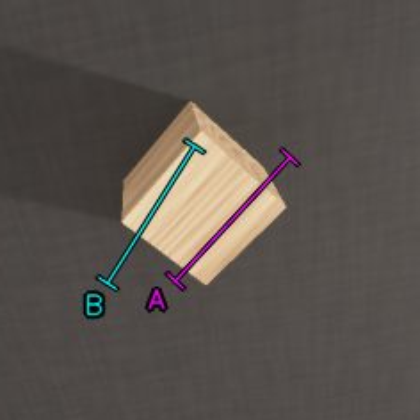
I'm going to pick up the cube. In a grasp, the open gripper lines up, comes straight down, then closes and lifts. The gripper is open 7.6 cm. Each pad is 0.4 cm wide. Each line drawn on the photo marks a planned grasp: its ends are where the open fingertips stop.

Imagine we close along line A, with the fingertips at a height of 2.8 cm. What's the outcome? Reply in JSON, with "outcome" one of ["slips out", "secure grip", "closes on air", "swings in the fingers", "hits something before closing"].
{"outcome": "secure grip"}
